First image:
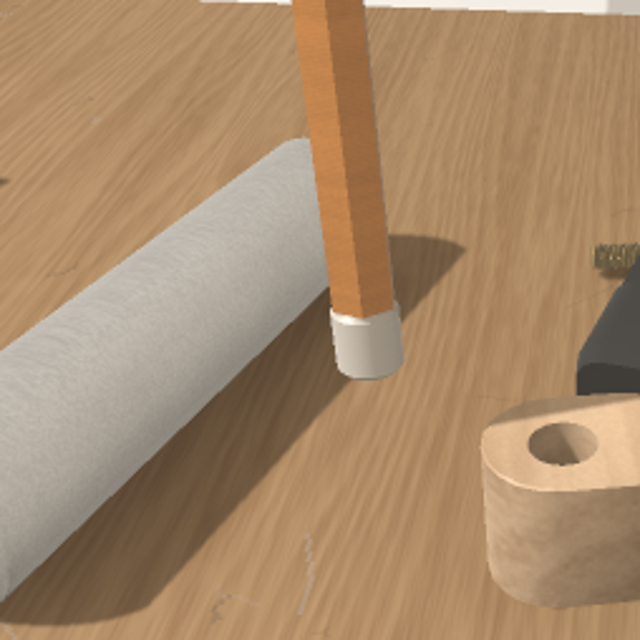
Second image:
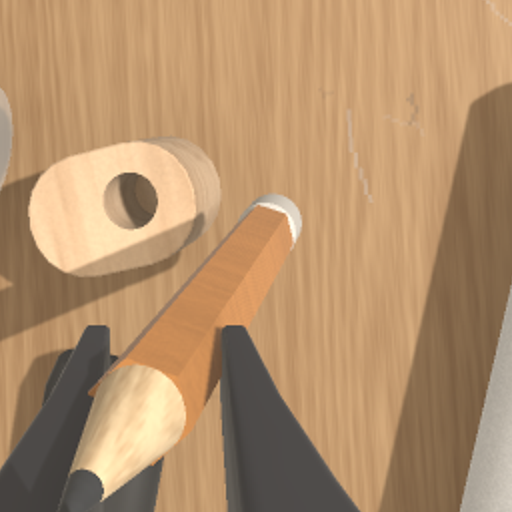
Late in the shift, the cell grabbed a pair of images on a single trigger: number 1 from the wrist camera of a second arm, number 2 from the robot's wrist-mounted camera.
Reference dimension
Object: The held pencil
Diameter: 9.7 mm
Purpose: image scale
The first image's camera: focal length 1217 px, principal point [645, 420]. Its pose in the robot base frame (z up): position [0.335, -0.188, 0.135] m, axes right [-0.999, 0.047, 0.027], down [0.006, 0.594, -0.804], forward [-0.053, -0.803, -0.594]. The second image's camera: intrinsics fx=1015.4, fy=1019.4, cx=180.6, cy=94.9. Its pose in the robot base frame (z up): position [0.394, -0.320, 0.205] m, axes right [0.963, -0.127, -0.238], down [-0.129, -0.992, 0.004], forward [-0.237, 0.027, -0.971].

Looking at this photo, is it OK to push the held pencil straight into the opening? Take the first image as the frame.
No. Swing the held pencil's back end 4° toward the viewer, pivoting on its leading end. Move the held pencil 27.3 mm to the right and 8.4 mm toward the viewer. Then slide it straight in.
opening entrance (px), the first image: [563, 443]
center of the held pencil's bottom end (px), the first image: [371, 367]
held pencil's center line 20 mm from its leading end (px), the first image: [356, 242]
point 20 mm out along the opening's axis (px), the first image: [561, 330]
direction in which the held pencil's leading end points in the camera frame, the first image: [-0.02, 0.84, 0.54]
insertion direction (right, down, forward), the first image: [-0.03, 0.80, 0.59]
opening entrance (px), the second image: [130, 200]
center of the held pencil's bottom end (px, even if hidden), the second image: [273, 221]
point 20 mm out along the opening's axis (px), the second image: [95, 213]
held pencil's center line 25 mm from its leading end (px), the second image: [250, 253]
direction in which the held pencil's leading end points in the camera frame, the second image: [0.22, -0.07, 0.97]
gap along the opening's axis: 10.2 mm
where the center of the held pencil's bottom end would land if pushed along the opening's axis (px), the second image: [282, 214]
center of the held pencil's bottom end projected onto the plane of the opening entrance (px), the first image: [378, 423]
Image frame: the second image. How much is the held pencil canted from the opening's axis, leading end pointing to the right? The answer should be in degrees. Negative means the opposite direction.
-1
